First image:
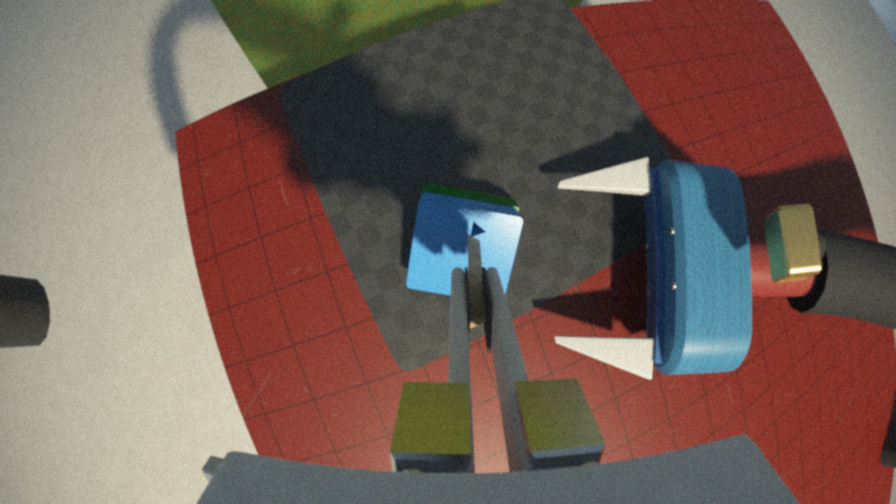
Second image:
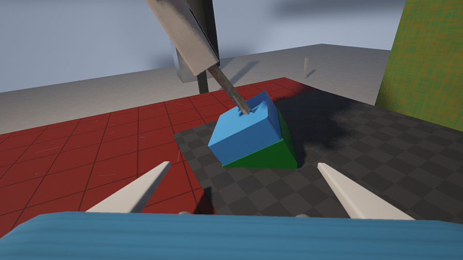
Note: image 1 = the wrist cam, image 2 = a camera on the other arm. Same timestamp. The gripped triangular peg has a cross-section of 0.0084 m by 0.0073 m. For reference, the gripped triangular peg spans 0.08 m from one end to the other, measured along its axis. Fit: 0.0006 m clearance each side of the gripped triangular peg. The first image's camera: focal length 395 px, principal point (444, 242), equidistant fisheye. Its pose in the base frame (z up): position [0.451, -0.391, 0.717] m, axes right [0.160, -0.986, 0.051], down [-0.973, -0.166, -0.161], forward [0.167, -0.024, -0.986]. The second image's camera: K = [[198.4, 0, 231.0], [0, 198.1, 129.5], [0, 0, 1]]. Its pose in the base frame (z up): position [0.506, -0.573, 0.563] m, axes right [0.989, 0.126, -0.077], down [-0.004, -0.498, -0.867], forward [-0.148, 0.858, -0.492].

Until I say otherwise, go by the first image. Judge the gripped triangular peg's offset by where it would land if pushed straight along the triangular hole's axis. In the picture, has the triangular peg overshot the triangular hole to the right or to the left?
It has overshot to the left.
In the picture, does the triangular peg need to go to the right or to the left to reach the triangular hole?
It needs to go to the right.
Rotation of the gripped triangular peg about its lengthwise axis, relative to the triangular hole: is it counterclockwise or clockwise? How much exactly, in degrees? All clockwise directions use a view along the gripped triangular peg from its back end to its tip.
10° counterclockwise
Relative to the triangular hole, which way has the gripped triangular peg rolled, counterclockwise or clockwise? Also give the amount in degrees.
10° counterclockwise
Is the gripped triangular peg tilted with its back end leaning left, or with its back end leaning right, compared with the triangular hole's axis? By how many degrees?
1° left
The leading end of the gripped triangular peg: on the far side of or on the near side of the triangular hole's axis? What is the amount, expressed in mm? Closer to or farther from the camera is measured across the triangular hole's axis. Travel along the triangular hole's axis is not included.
5.7 mm to the far side
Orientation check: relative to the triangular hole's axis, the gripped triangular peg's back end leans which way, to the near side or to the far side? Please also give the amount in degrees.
5° to the far side
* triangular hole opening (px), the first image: (476, 230)
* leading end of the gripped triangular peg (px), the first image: (471, 240)
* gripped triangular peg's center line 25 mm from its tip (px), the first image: (472, 259)
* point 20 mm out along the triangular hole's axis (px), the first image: (478, 241)
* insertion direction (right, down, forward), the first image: [0.03, -0.33, 0.94]
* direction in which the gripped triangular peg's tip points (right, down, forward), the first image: [0.04, -0.42, 0.91]
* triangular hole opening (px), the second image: (254, 110)
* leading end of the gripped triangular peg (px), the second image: (247, 112)
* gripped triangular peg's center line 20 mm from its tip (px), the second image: (233, 94)
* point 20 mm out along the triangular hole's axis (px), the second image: (242, 91)
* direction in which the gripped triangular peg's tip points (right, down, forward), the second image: [0.62, 0.71, 0.33]
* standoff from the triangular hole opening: 0.6 mm
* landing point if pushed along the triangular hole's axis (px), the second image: (247, 112)
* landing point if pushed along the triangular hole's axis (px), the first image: (471, 240)
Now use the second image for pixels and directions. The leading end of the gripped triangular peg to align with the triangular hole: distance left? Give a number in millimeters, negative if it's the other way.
-5.8
